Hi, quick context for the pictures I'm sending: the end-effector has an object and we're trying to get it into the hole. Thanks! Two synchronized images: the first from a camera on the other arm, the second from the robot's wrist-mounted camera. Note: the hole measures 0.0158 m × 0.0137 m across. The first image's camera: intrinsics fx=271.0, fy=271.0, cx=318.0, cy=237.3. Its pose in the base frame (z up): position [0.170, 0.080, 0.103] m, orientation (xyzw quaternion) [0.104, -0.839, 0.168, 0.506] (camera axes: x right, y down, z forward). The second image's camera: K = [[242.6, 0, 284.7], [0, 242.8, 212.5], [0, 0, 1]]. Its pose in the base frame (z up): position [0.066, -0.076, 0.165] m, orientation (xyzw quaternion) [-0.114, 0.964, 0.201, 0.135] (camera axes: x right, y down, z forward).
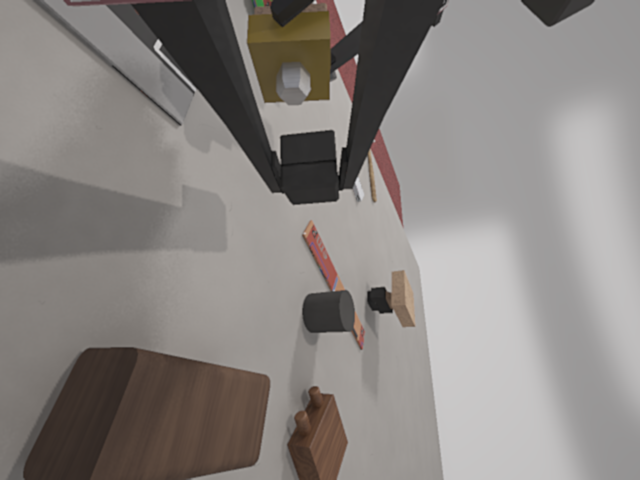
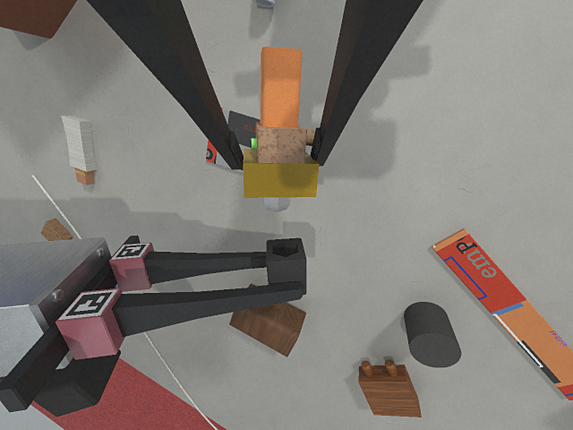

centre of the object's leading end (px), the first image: [293, 96]
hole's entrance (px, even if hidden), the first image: [309, 144]
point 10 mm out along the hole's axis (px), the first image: [308, 124]
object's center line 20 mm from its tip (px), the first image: [293, 61]
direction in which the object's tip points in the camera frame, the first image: [0.03, 0.96, -0.27]
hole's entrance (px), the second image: [285, 248]
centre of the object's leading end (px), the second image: [276, 207]
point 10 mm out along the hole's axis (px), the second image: [284, 232]
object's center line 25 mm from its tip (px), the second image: [277, 160]
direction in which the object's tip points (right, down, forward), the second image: [-0.04, 0.91, 0.41]
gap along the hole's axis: 22.1 mm
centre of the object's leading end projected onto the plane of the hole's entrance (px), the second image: [278, 243]
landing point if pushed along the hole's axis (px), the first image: [295, 142]
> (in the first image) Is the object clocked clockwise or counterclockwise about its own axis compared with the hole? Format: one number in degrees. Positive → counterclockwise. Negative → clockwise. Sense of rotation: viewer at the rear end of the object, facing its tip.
4
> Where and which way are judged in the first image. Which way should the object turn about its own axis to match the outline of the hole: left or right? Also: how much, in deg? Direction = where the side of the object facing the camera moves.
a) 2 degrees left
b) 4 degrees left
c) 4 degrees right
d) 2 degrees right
b
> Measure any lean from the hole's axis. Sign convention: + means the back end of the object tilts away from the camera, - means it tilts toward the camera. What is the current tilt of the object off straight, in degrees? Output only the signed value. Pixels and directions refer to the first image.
+4
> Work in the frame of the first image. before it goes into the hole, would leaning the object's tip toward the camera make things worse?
yes
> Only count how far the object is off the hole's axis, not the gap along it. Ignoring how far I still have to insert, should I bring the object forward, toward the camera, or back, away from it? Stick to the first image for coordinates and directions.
I should bring it back.
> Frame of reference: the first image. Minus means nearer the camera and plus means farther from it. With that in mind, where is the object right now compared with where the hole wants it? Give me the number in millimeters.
-2.6 mm
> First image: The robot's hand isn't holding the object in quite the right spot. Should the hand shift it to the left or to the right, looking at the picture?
It should shift it to the right.
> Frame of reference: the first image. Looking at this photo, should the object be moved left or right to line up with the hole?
It should be moved right.
